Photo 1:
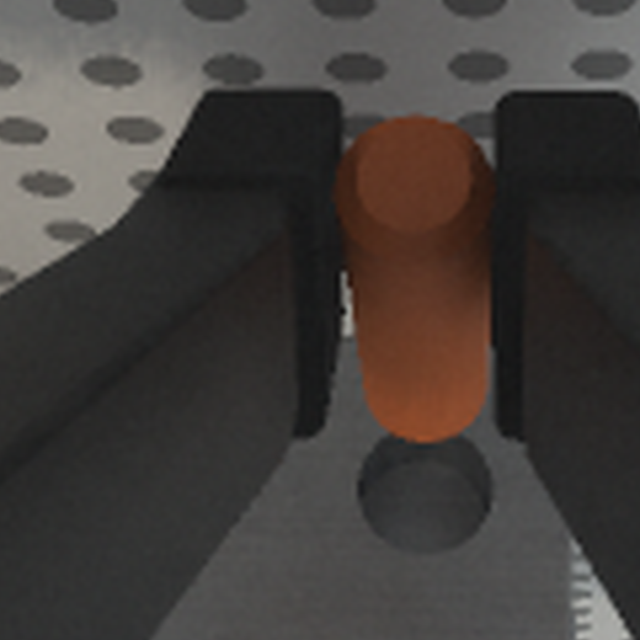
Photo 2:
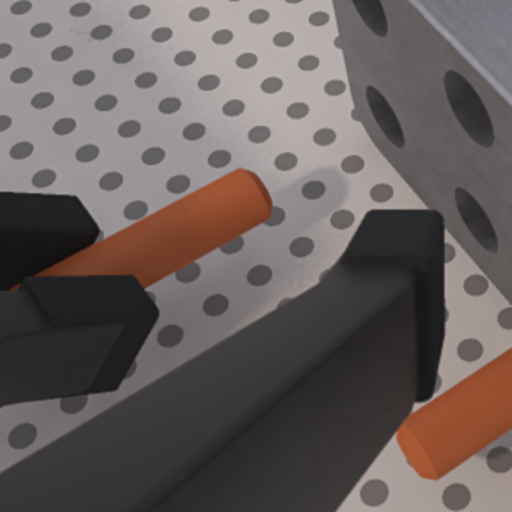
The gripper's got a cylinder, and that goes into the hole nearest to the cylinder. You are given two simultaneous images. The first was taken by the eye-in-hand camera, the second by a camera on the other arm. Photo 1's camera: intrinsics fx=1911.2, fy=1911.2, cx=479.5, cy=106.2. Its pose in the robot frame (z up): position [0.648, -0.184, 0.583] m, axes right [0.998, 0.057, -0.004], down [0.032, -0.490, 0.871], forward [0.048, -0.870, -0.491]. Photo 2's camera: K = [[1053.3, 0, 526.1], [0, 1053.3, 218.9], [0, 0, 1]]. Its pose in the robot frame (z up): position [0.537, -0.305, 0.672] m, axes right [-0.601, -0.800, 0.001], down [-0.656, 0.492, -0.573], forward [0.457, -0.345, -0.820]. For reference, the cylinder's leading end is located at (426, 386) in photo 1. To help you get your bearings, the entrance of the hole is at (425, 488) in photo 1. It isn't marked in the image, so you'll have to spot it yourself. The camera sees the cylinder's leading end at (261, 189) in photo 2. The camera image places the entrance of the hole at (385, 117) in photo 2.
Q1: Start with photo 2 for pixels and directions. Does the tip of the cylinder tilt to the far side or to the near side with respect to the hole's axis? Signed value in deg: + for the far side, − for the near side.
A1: 5
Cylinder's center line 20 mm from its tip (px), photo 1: (421, 304)
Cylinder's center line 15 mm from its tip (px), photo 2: (183, 232)
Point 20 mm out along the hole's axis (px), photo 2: (288, 169)
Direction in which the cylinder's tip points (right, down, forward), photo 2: [0.77, -0.49, 0.42]
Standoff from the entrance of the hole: 25.8 mm
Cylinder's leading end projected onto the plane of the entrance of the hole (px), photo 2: (387, 121)
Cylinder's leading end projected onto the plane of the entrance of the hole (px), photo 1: (417, 485)
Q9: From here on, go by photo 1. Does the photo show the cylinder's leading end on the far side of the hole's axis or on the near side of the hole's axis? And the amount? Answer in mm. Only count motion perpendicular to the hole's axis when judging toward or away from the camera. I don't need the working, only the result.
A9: 0.2 mm to the far side
